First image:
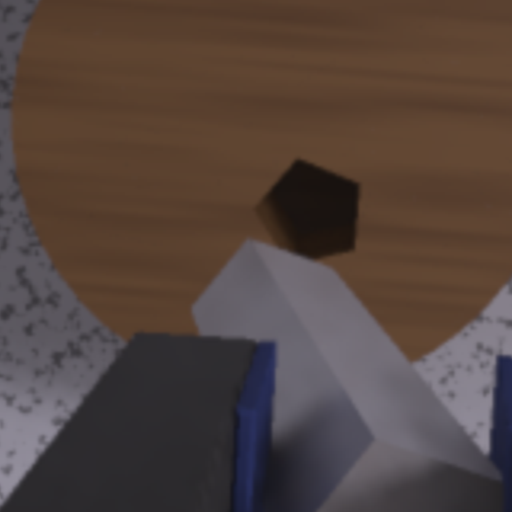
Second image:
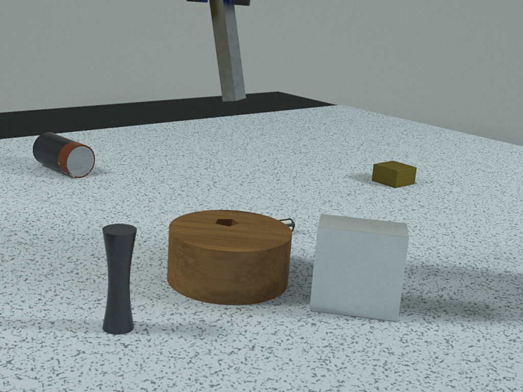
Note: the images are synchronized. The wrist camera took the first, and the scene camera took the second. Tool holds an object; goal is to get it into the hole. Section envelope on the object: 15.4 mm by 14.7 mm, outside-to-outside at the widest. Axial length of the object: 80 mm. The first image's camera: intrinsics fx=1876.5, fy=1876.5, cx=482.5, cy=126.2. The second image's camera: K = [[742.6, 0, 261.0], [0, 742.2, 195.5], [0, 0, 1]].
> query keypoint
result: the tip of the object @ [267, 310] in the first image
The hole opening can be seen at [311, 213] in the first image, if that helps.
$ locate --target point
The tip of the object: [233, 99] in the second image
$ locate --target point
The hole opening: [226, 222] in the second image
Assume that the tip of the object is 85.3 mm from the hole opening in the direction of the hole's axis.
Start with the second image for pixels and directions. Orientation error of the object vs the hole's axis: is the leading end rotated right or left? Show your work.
Leading end at [233, 99]
50 mm back along its center line: [223, 20]
If it were straight, that would be at [238, 20]
The difference has a component of 14.8 px left
At about 1.59 px/mm, that's 14.8 / 1.59 = 9.3 mm
Its back end leans asin(9.3 / 50) = 11° that way, so its leading end points right
Answer: right

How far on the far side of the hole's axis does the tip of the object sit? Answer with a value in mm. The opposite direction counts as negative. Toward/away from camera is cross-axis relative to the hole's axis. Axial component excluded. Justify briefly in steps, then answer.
Leading end at [233, 99], hole at [226, 222]
Gap along the axis ≈ 85.3 mm
Pushed straight in, it lands at [226, 223]
Its miss has a component of 1.1 px closer to the camera
Scale that way ≈ 0.48 px/mm
Offset = 1.1 / 0.48 = 2.3 mm
Answer: -2.3

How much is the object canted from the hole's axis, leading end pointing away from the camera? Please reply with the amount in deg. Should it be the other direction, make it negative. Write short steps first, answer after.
If it were straight, the object would be seen about 80° from end-on
It's seen about 81° from end-on
Its back end leans 81 - 80 = 1° farther from the camera, so its leading end points closer to the camera
Answer: -1
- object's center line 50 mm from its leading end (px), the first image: [337, 433]
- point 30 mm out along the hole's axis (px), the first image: [299, 246]
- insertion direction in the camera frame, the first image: [-0.04, -0.10, 0.99]
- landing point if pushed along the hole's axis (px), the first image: [311, 198]
